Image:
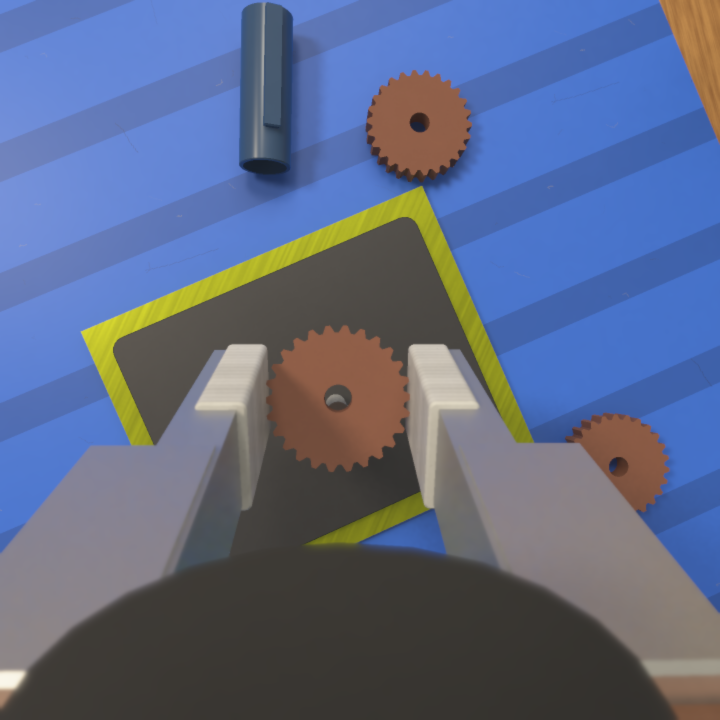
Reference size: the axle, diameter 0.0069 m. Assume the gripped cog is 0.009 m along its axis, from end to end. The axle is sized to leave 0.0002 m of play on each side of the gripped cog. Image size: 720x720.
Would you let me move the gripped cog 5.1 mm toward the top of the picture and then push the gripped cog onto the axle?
Not yet. That move goes the wrong way. Move the gripped cog 5.1 mm toward the bottom of the picture. Then guide it straight on.
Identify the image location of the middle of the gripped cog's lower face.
[338, 396]
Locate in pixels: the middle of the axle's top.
[337, 413]
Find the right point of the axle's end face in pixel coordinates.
[349, 413]
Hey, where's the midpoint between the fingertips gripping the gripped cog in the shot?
[338, 388]
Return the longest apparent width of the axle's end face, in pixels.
24
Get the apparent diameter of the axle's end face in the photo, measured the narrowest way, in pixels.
24
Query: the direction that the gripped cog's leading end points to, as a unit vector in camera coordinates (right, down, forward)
[-0.03, 0.01, 1.00]
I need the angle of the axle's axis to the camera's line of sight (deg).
5
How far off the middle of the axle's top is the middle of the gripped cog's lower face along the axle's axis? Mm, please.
Unclear when looking along the axis: about 3 to 21 mm. A look from the side would settle it.
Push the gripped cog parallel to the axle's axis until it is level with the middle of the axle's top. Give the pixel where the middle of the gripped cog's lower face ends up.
[337, 395]
